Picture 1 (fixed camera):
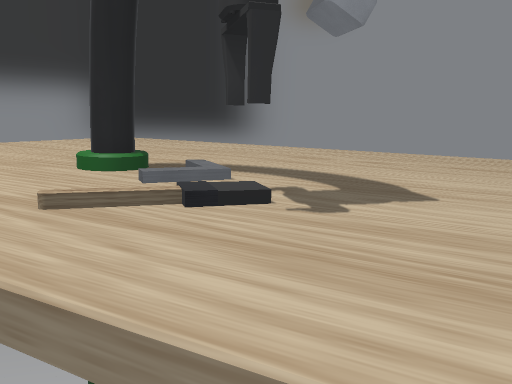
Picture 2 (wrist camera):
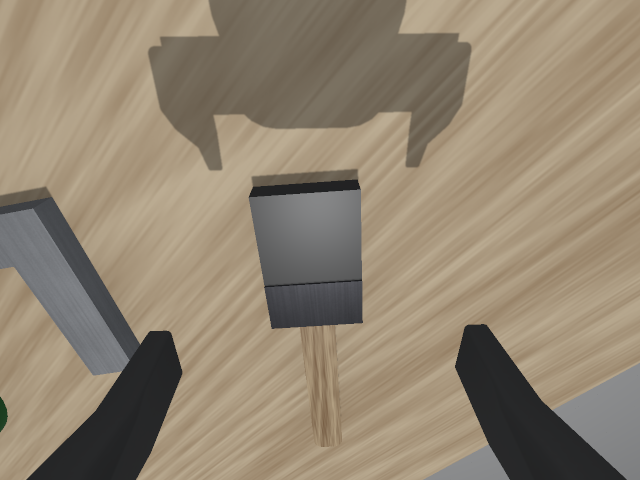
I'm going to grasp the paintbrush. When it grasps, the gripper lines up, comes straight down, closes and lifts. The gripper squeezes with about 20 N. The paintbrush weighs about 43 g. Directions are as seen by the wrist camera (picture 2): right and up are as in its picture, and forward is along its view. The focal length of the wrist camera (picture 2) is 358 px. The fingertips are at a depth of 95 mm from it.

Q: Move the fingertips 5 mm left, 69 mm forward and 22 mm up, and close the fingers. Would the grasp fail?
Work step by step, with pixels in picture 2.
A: Open fingertips: (226, 257) and (390, 254)
Their height above the table: 9 mm
Way in: clear.
The fingers overlap it by 3 mm from their tips.
Width at the pads: 46 mm
Once gripped, the pads press on it head-on.
Weight: about 43 g
Center of mass: (316, 316), 39 mm horizontally from the middle of where it's gripped
The pads can hold that.
Answer: No
